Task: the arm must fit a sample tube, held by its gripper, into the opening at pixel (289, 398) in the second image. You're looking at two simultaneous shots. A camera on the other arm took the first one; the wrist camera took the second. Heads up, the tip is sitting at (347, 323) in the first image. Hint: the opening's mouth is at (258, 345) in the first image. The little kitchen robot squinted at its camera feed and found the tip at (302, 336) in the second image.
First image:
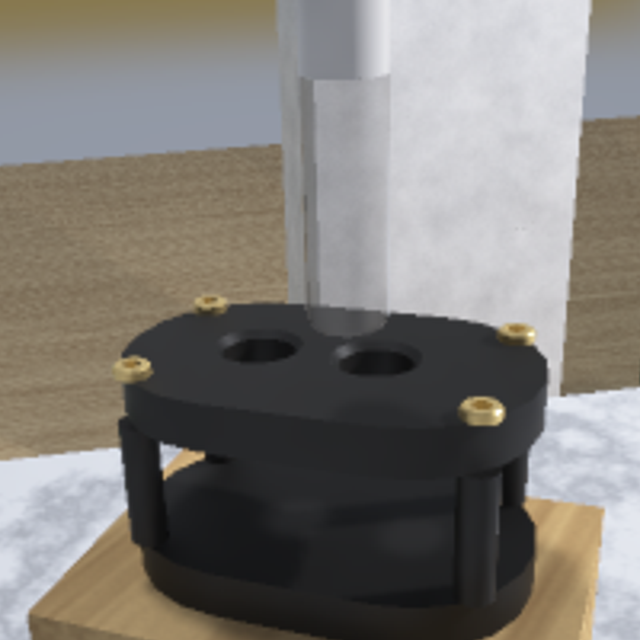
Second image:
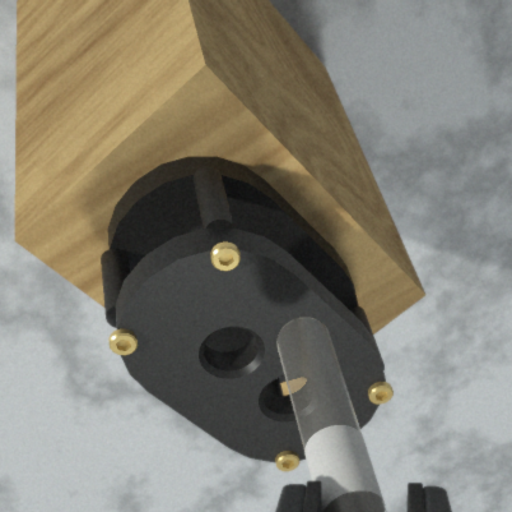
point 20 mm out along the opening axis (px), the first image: (250, 193)
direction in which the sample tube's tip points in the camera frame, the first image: [0.04, 0.91, 0.42]
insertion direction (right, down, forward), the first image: [0.04, 0.91, 0.42]
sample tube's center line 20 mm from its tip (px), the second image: (326, 418)
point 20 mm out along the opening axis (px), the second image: (309, 474)
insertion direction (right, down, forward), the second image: [-0.22, -0.71, 0.66]
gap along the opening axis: 10.2 mm
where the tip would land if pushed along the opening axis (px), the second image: (291, 299)
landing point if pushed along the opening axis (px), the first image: (348, 407)
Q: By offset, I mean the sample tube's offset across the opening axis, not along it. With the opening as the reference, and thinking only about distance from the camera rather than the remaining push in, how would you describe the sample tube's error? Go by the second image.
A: Closer to the camera than the target
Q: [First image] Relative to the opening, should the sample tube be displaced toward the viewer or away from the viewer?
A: Away from the viewer
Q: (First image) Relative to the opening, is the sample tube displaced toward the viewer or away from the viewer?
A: Toward the viewer
